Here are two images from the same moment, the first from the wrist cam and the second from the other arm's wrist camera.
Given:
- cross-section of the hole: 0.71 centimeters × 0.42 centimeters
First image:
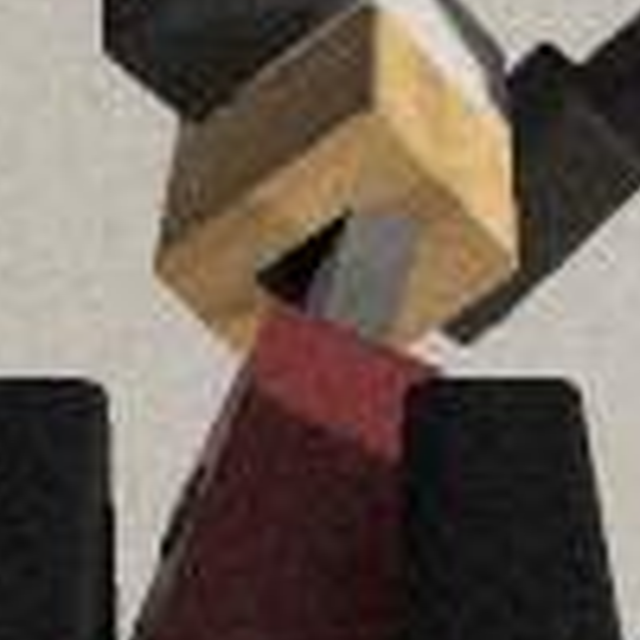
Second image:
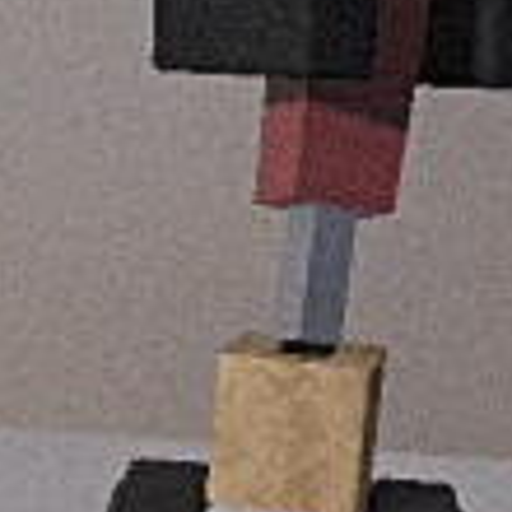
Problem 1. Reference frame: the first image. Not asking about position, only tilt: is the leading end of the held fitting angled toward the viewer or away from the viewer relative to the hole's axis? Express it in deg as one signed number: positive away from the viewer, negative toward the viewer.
-7
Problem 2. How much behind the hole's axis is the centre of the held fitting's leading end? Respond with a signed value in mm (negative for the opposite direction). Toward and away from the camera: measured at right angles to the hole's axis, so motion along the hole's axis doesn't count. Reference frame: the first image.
-1.5
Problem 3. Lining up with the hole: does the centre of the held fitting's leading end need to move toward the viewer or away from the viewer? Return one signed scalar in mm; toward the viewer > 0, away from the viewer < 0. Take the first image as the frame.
-1.5
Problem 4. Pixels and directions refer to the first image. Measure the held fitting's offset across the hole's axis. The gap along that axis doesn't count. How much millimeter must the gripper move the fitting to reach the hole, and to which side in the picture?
1.7 mm to the left
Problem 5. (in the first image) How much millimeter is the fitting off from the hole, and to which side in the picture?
1.7 mm to the right
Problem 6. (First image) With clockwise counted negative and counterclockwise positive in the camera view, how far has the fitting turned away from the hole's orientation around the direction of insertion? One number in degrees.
+28°
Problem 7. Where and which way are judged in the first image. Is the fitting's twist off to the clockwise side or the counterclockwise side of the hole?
counterclockwise
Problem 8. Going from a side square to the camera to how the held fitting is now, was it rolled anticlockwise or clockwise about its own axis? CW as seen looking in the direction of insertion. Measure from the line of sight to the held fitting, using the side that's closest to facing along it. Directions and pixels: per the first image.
Clockwise
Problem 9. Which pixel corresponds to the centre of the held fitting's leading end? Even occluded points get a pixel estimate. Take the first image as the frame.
(366, 255)
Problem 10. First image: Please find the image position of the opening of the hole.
(334, 268)
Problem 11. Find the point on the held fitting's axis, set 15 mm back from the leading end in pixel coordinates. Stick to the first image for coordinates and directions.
(315, 437)
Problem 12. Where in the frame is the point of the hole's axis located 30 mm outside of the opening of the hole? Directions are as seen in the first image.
(314, 616)
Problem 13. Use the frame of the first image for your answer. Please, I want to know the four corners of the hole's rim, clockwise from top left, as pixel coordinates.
(261, 277), (359, 208), (407, 258), (310, 325)
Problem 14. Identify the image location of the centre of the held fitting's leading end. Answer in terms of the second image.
(304, 342)
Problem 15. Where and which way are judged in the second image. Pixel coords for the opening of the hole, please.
(307, 349)
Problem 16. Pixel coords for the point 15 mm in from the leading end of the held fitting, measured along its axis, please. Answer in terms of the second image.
(327, 174)
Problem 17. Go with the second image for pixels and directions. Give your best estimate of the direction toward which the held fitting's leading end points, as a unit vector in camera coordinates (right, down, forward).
[-0.13, 0.99, -0.04]
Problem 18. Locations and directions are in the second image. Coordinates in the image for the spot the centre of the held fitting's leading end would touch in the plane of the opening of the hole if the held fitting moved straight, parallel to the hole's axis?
(303, 352)
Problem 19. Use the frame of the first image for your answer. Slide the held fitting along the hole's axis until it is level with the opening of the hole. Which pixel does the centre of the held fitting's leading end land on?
(366, 247)
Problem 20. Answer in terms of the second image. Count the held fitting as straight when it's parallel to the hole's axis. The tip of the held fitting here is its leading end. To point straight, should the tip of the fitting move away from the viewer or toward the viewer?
away
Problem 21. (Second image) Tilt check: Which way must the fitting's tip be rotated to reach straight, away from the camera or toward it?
The tip must be rotated 11° away from the camera.
